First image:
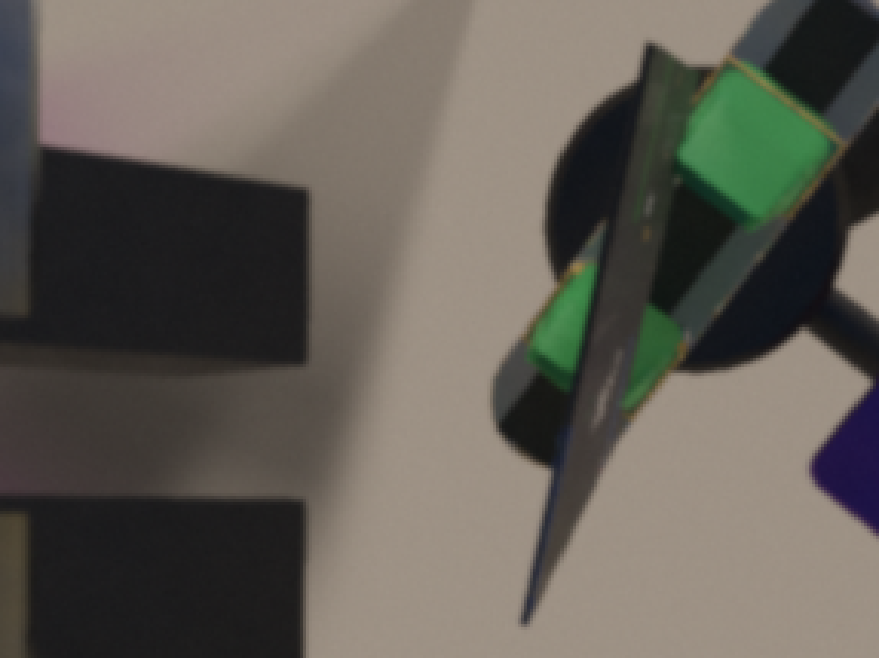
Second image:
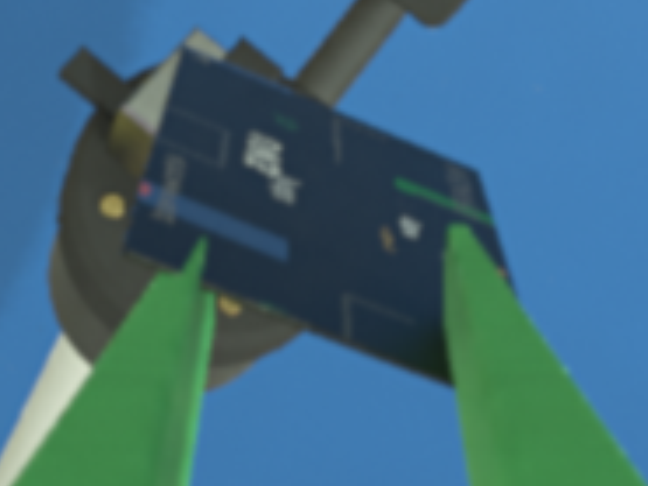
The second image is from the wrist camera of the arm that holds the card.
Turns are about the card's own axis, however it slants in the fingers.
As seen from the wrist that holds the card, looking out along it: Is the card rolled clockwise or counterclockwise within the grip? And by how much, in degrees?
24° clockwise
